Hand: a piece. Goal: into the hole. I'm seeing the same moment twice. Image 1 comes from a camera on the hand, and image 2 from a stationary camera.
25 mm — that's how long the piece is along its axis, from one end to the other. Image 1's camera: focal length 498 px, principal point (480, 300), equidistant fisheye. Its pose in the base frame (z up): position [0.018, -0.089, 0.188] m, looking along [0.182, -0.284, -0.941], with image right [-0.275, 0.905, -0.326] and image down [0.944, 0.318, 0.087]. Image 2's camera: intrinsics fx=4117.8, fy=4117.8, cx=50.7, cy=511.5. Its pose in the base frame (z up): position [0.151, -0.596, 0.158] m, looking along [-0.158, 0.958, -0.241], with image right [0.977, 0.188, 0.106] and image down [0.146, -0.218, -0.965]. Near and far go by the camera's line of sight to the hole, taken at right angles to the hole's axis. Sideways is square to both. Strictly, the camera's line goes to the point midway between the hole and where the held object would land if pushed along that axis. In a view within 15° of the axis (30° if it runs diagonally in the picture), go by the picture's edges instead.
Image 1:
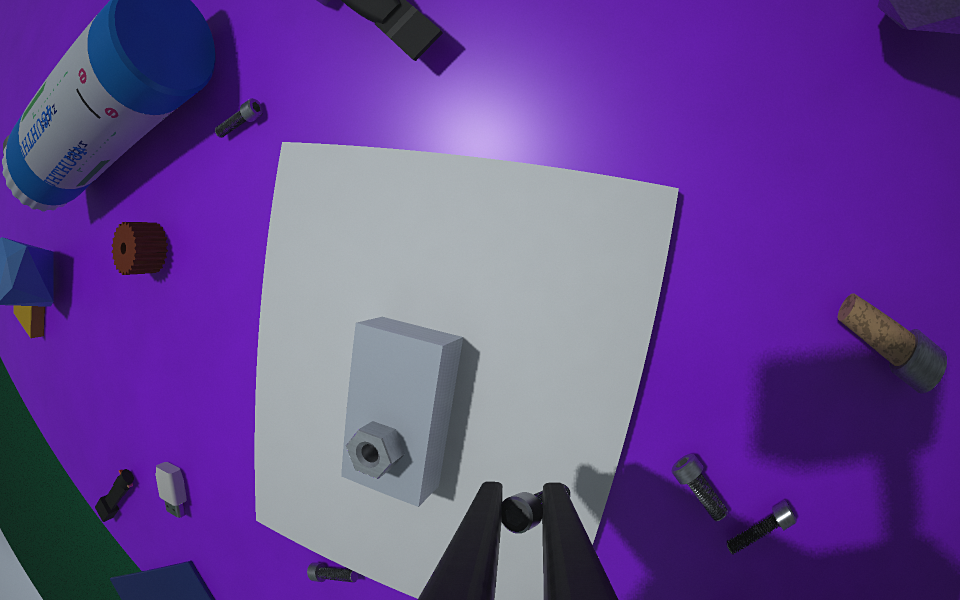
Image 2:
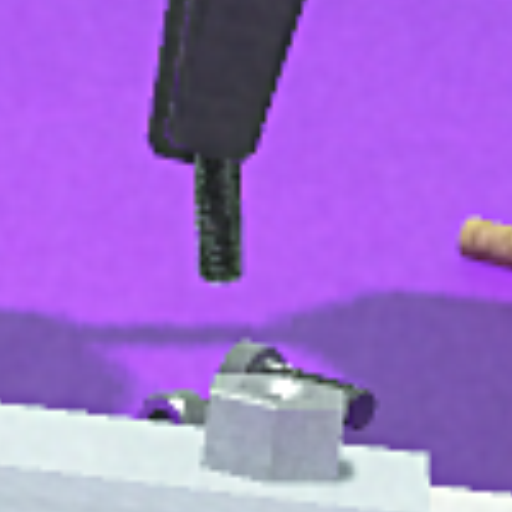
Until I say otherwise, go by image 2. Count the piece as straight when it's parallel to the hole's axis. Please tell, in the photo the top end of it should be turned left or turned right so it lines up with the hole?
right
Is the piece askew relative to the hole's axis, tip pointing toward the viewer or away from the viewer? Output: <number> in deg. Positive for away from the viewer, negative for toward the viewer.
+19
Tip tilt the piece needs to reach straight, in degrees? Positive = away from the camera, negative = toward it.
-19°
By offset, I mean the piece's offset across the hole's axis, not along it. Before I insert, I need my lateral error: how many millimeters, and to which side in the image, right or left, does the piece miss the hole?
8.4 mm, left
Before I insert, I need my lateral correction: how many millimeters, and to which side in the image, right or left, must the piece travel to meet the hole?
8.4 mm, right
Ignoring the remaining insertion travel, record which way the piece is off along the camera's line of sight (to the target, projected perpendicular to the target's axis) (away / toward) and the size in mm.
Away, 60.8 mm
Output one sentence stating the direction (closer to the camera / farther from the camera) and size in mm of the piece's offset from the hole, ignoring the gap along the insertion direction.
The piece is 60.8 mm farther from the camera.
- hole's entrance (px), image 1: (367, 454)
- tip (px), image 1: (561, 493)
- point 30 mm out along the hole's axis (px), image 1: (310, 492)
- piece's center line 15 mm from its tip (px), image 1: (534, 506)
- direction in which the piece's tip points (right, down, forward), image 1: [0.58, 0.11, 0.81]
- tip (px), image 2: (221, 274)
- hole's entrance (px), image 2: (278, 389)
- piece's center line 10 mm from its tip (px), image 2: (218, 203)
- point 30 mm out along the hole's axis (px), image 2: (311, 123)
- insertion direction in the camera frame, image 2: [-0.11, 0.96, 0.24]
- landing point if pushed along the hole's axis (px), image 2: (220, 282)
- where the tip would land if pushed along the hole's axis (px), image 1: (562, 491)
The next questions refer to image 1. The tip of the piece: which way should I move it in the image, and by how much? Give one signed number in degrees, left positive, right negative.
20°
